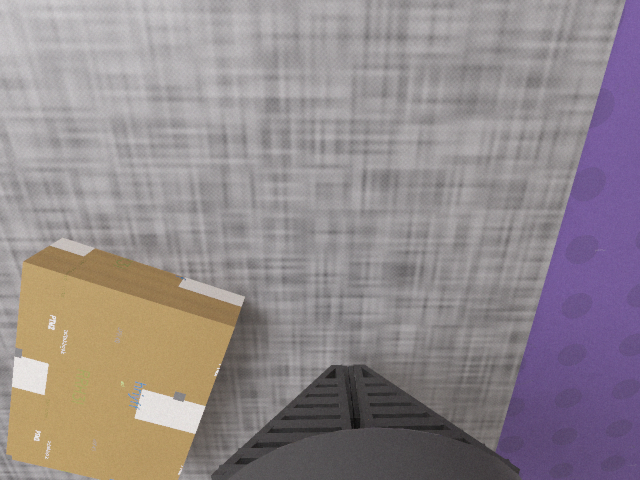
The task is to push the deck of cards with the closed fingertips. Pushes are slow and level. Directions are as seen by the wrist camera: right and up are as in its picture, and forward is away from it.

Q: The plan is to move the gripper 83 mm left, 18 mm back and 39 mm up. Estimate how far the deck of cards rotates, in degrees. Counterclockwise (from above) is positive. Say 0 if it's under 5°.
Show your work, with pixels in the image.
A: The push goes from [347, 371] to [86, 265].
In the image, it goes mostly left.
The center of mass is at [122, 379]. Projected to the push's height, it's at [118, 385].
The push's line passes above the center of mass.
Pushing left, above the center of mass, turns it counterclockwise.
Answer: 47
